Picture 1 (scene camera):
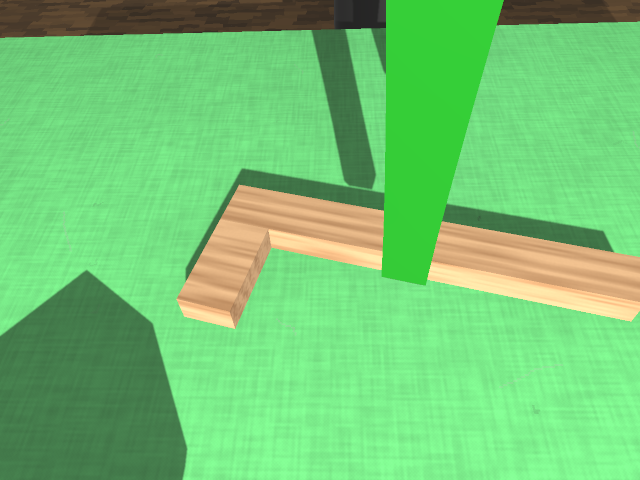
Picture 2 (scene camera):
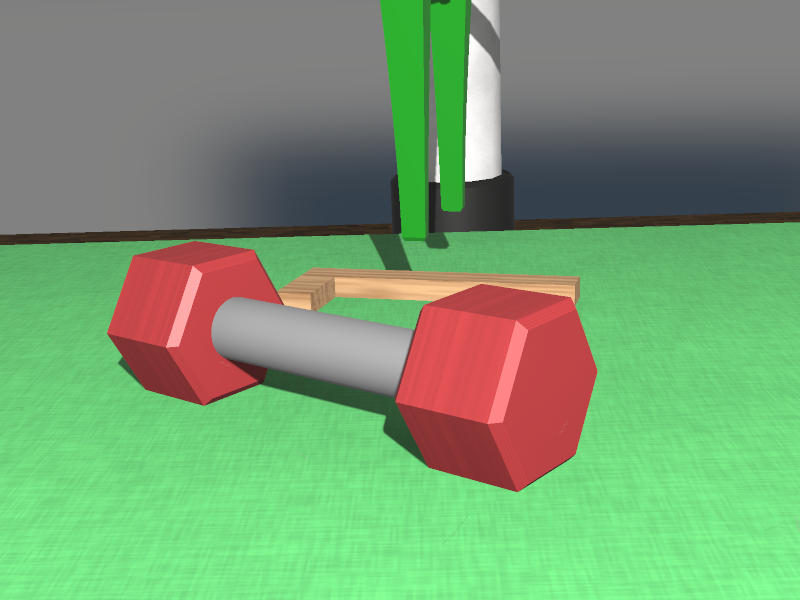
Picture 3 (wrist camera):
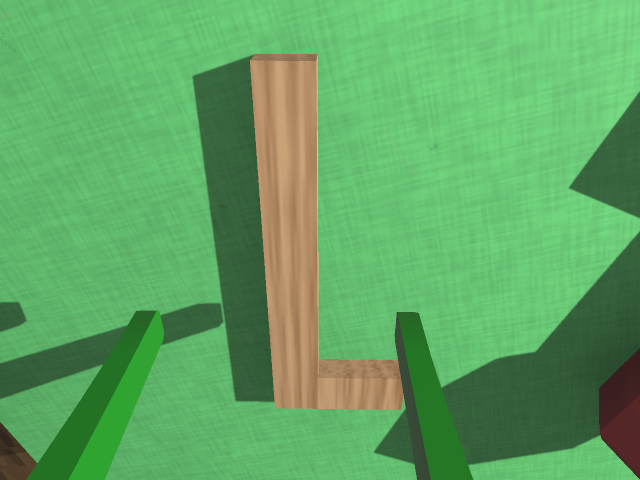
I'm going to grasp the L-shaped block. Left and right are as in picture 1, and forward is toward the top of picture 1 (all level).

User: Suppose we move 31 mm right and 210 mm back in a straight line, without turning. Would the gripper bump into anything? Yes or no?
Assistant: Yes
